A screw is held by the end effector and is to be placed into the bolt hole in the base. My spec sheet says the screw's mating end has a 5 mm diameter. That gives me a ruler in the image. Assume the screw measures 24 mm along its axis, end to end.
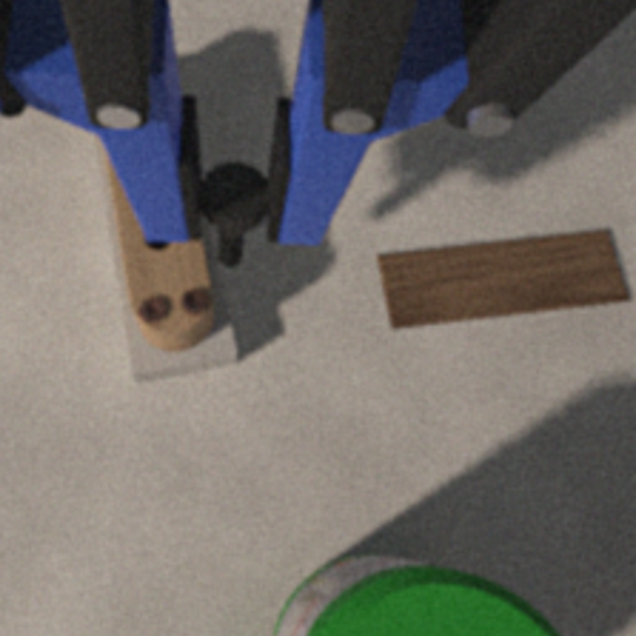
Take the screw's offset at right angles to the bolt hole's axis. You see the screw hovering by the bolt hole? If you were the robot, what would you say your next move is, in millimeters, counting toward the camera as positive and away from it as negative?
-8.6 mm
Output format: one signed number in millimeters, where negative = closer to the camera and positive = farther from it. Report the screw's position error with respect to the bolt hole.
-8.6
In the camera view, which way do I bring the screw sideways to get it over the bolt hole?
To the left
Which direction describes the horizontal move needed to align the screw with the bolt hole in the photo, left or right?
Left
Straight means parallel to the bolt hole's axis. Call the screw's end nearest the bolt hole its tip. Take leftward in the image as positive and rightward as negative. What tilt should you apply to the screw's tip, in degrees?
-3°
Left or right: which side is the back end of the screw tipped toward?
Right
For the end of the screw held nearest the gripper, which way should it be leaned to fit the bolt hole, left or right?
left
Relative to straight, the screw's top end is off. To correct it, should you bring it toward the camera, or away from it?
toward
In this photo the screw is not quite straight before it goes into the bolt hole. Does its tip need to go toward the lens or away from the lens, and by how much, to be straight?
Away from the lens, 6°
